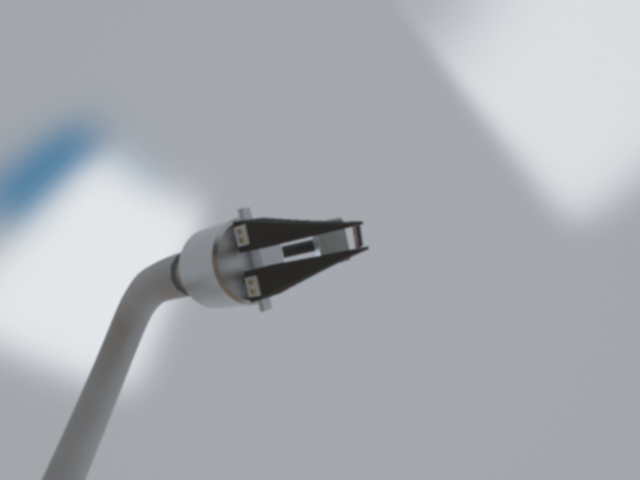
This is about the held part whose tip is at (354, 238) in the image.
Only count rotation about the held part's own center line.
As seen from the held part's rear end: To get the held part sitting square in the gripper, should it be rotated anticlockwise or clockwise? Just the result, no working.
clockwise
